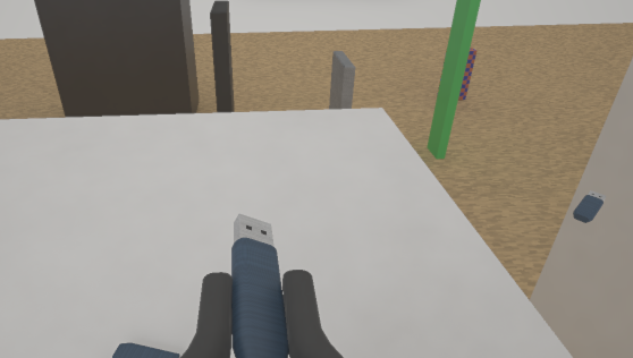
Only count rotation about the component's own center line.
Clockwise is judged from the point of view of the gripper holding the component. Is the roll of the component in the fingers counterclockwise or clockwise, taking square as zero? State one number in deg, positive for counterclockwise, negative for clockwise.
-27
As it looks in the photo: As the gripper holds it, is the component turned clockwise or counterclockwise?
clockwise
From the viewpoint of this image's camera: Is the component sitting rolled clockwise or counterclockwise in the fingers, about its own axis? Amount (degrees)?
27 degrees clockwise
